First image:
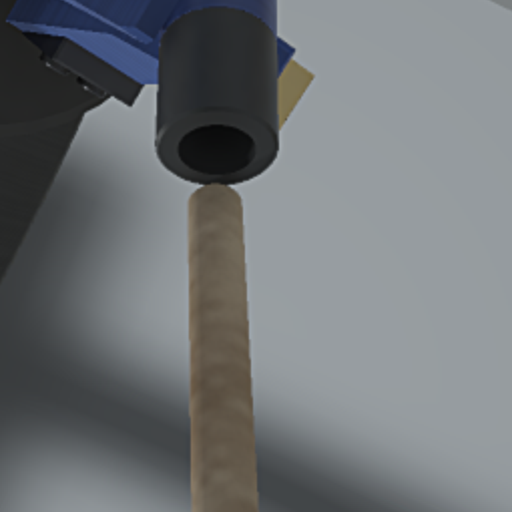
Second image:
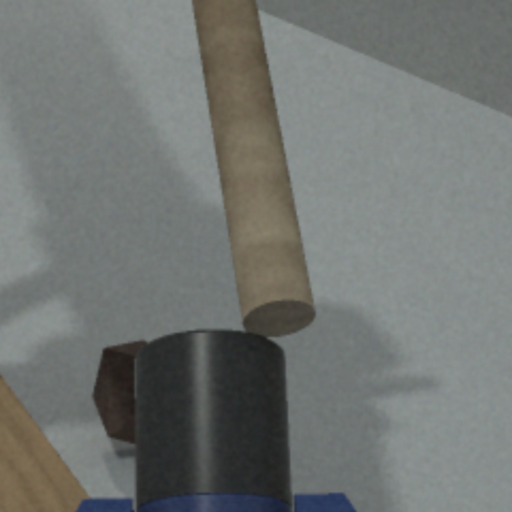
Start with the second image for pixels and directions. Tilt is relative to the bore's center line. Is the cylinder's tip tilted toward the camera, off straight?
Yes.

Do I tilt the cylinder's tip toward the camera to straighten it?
No.

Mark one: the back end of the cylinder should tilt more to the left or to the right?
right

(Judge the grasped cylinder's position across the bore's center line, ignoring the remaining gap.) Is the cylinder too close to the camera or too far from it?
Too close

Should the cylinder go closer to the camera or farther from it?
Farther

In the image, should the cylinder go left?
Yes

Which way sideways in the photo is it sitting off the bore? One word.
right
